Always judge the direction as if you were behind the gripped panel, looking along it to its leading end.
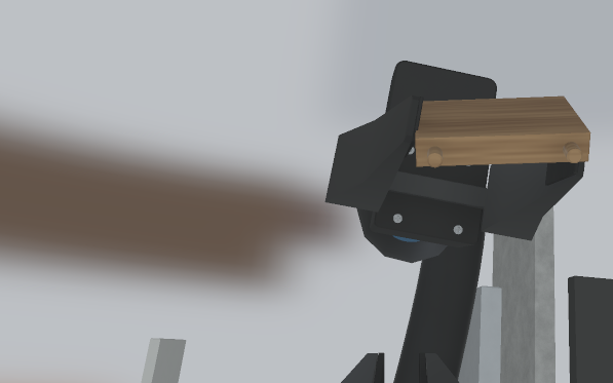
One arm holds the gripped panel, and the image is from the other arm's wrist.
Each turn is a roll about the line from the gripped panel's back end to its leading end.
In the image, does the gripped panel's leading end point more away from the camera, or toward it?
Toward

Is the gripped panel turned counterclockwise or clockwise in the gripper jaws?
Clockwise

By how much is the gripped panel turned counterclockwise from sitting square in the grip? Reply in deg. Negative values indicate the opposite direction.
-15
